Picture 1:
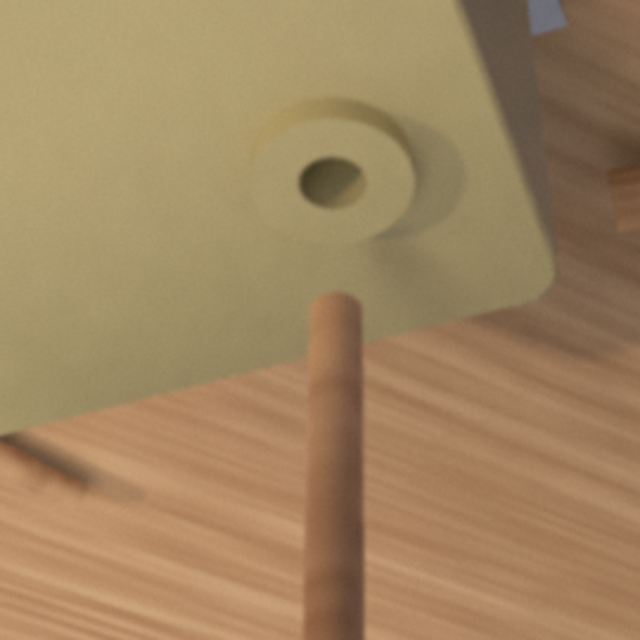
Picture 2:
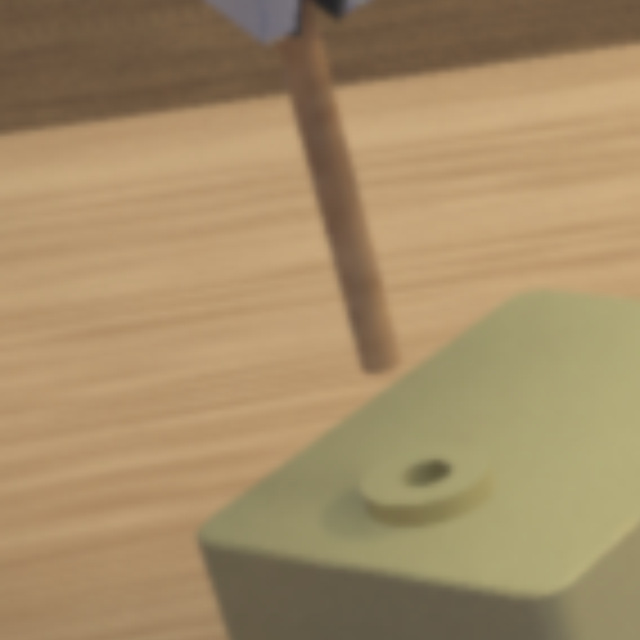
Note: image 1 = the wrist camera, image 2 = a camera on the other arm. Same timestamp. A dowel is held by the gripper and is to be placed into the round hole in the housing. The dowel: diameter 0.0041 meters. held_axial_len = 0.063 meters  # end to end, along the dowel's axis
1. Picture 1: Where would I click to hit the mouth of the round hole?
(332, 183)

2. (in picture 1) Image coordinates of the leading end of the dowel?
(336, 311)

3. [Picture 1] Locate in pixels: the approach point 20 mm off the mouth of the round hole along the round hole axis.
(331, 368)

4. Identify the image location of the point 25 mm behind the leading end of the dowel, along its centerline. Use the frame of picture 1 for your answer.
(334, 576)

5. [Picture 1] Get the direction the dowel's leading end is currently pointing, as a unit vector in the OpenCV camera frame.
[-0.02, -0.76, 0.65]

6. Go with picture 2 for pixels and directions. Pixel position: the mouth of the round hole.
(425, 473)

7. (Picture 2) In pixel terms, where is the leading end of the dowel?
(381, 364)

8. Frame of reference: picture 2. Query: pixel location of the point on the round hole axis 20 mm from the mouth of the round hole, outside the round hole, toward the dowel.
(378, 293)

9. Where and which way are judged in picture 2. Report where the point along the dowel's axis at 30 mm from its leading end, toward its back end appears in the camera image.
(307, 77)

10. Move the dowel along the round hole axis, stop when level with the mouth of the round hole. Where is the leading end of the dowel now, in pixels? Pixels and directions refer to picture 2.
(409, 468)

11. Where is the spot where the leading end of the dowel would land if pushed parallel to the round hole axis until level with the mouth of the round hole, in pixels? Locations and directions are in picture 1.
(336, 207)

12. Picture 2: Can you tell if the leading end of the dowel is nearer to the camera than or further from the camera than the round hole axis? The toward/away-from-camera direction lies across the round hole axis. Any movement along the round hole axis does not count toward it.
Further

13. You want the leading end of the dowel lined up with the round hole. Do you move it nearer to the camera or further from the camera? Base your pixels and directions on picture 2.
Nearer

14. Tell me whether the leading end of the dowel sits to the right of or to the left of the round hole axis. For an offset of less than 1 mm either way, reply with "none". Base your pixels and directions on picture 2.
Left

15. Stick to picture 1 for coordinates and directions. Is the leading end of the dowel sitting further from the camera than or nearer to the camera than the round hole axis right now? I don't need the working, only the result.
Further
